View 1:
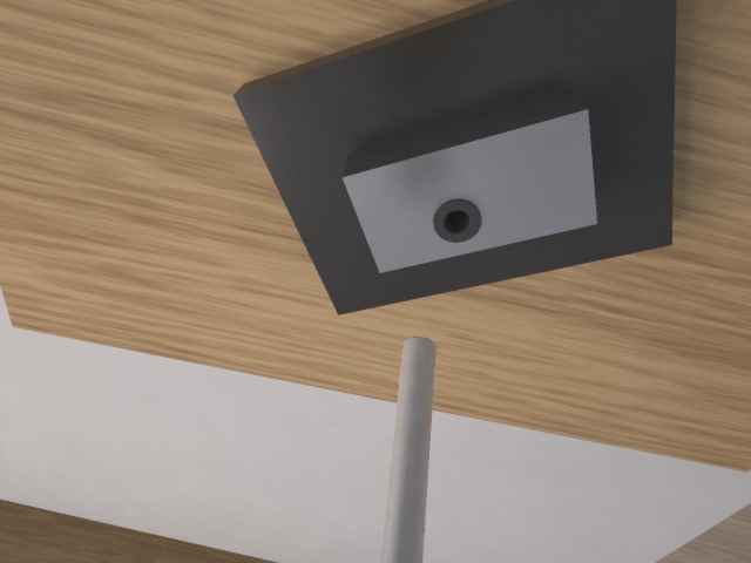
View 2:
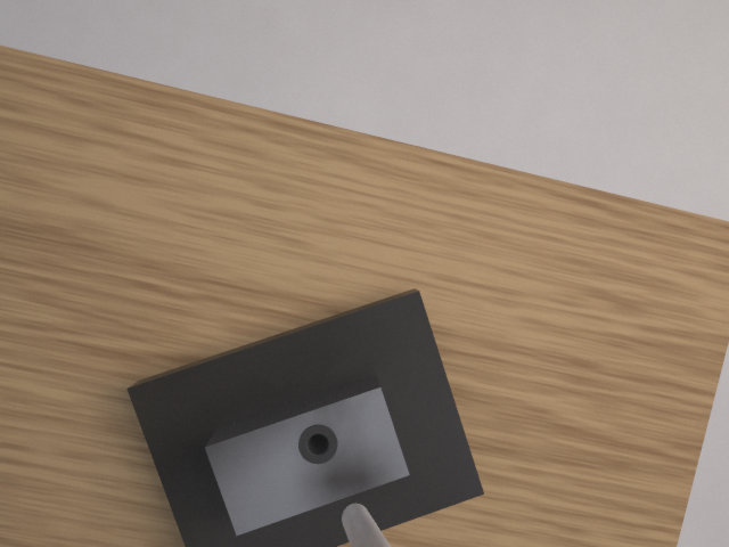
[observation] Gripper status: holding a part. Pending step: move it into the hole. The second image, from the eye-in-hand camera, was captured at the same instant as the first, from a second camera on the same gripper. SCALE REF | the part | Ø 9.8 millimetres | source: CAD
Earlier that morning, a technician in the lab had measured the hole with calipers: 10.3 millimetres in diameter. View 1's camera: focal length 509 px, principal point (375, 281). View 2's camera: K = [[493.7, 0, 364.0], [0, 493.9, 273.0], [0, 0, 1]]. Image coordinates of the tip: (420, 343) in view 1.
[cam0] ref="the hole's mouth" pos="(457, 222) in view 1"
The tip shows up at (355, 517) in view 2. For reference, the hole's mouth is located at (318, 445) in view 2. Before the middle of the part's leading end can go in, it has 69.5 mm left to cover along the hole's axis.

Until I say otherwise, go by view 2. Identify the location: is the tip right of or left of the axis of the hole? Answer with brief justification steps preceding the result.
Tip at (355, 517), hole at (318, 445)
Gap along the axis ≈ 69.5 mm
Pushed straight in, it lands at (349, 441)
Its miss has a component of 31.1 px right
Scale that way ≈ 2.02 px/mm
Offset = 31.1 / 2.02 = 15.4 mm
Answer: Right
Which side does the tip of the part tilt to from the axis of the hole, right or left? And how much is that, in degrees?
4° left
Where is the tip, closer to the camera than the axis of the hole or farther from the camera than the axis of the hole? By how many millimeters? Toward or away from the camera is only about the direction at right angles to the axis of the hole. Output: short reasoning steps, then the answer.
View 2: tip at (355, 517), hole at (318, 445)
View 1: tip at (420, 343), hole at (457, 222)
Let g be the gap along the axis, d the offset away from view 2's camera, and s the offset to the right in view 2
s ≈ 15.4 mm
In view 2 it looks 23.9 mm out along the axis: 0.38 g + 0.92 d - 0.07 s = 23.9
In view 1 it looks 34.0 mm out along the axis: 0.51 g - 0.84 d - 0.17 s = 34.0
Solving: g = 69.3 mm, d = -1.5 mm
Answer: 1.5 mm closer
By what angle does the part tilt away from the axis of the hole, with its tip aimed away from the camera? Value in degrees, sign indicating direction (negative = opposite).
+18
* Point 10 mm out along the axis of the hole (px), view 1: (459, 235)
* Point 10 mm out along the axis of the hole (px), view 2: (317, 453)
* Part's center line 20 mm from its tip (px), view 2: (362, 531)
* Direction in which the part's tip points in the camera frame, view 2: [-0.12, 0.26, 0.96]
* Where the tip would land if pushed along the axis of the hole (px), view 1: (418, 223)
